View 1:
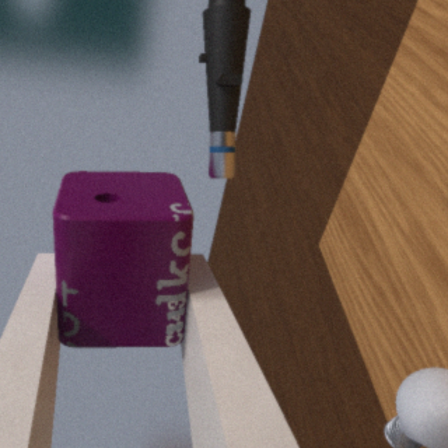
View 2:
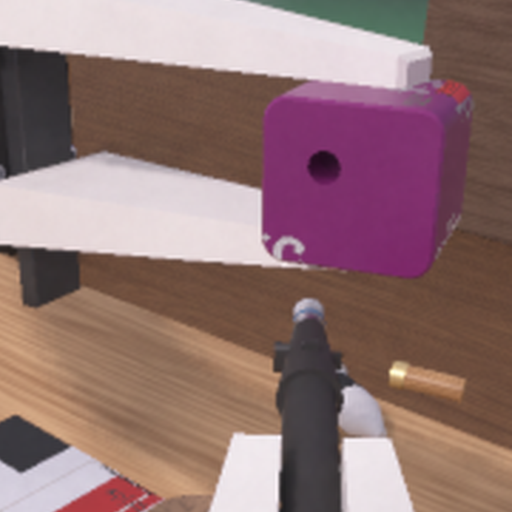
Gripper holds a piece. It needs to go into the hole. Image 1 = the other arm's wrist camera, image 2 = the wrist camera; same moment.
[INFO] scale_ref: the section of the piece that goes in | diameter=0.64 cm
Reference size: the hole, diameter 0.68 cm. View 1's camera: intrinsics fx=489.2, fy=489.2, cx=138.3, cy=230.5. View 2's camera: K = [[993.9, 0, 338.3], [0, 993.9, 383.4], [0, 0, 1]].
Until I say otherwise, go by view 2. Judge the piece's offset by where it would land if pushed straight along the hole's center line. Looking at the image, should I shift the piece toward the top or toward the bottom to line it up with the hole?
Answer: Shift it toward the top of the image.
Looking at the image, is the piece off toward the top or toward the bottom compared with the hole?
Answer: It's off toward the bottom of the image.
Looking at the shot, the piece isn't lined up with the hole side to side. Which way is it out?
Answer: Left
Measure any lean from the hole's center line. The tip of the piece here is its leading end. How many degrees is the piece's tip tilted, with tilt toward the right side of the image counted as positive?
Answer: -17°
